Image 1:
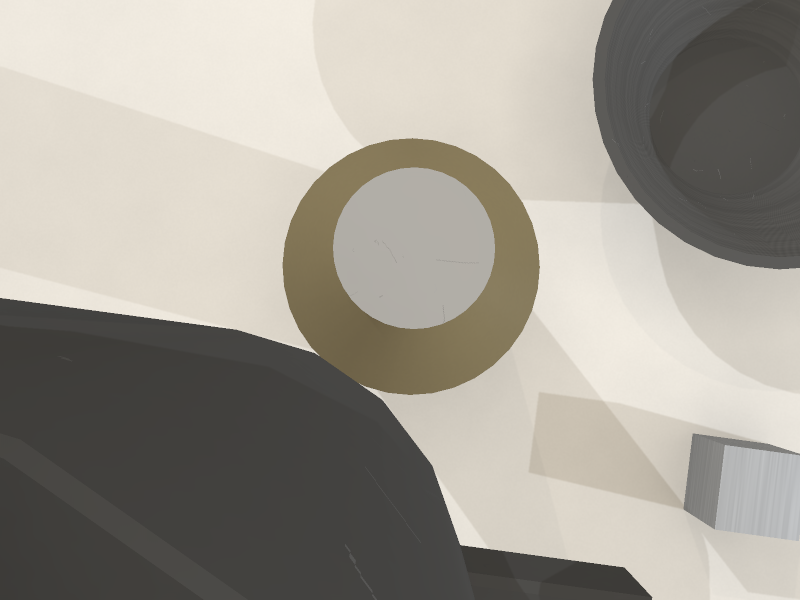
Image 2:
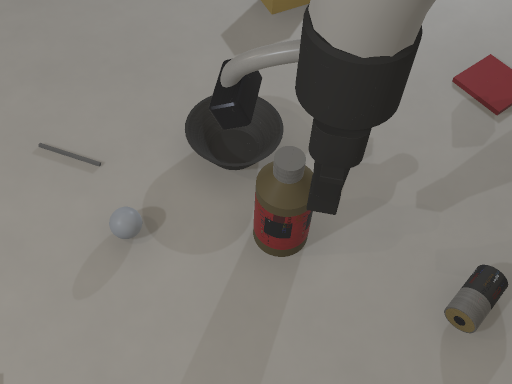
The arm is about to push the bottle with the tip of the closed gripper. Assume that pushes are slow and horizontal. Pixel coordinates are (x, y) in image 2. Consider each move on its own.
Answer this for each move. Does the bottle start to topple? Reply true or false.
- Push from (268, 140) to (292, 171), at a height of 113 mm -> true
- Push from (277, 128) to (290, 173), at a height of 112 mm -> true
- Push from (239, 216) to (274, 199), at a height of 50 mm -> false
